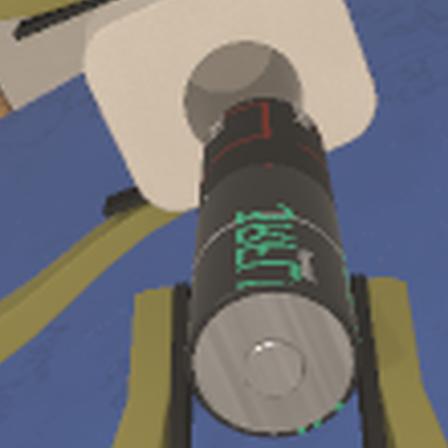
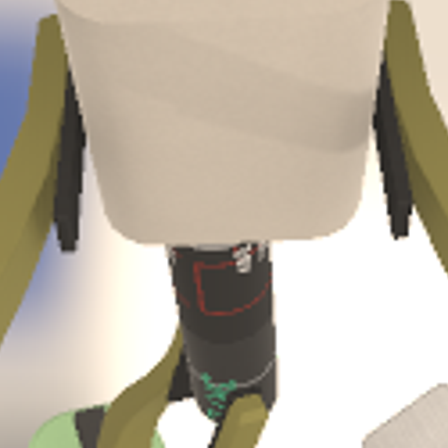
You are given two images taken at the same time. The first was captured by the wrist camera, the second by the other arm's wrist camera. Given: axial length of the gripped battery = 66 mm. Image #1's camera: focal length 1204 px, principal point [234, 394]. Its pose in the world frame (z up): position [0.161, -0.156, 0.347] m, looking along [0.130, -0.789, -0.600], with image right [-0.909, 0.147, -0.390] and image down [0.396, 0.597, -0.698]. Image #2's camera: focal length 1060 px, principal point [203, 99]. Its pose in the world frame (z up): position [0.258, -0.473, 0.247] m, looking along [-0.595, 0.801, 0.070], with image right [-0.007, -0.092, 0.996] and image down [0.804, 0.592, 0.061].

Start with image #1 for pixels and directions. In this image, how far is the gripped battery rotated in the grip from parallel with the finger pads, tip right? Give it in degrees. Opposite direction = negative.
0
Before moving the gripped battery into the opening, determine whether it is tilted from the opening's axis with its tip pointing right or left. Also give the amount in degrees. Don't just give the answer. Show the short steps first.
Tip at [263, 156]
50 mm back along its center line: [270, 302]
If it were straight, that would be at [313, 299]
The difference has a component of 41.2 px left
At about 8.79 px/mm, that's 41.2 / 8.79 = 4.7 mm
Its tail end leans asin(4.7 / 50) = 5° that way, so its tip points right
So: Right, 5 deg
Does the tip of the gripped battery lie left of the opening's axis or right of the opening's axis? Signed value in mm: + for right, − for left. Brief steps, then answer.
Tip at [263, 156], opening at [243, 101]
Gap along the axis ≈ 29.8 mm
Pushed straight in, it lands at [244, 100]
Its miss has a component of 0.9 px right
Scale that way ≈ 5.86 px/mm
Offset = 0.9 / 5.86 = 0.2 mm
So: 0.2
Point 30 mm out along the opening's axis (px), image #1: [263, 159]
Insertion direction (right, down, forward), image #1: [-0.09, -0.50, 0.86]
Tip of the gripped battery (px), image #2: [213, 209]
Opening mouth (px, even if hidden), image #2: [204, 105]
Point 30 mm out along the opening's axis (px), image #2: [212, 210]
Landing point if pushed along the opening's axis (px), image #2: [206, 104]
